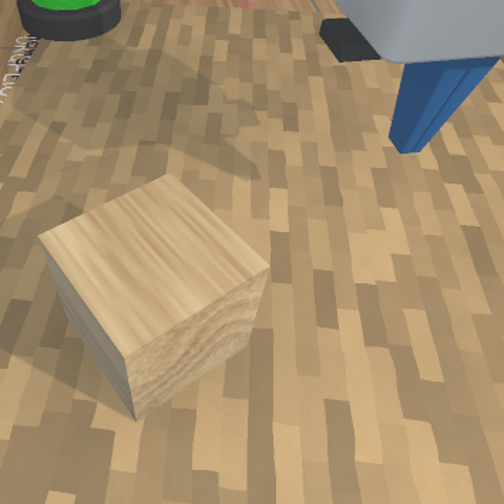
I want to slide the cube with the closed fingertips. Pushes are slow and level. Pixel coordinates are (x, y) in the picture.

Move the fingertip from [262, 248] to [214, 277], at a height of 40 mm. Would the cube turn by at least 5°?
Yes.
